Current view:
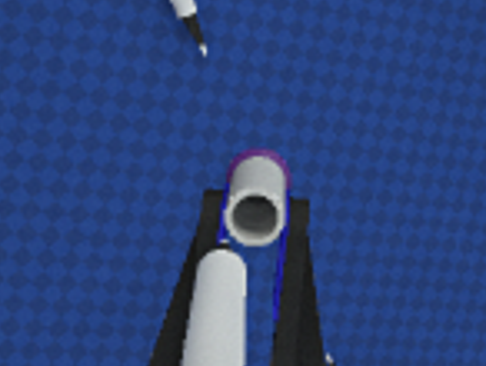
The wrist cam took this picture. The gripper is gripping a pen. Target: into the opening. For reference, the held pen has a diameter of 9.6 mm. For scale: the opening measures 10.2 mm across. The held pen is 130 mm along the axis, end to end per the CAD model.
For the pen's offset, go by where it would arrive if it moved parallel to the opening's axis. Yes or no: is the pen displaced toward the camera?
No
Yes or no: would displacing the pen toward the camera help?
Yes
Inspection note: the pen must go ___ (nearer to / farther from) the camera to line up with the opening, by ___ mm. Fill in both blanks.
Nearer to, 6.3 mm
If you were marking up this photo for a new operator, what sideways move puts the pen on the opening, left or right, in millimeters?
Right, 5.7 mm
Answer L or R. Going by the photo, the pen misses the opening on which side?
L
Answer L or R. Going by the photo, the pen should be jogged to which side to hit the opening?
R
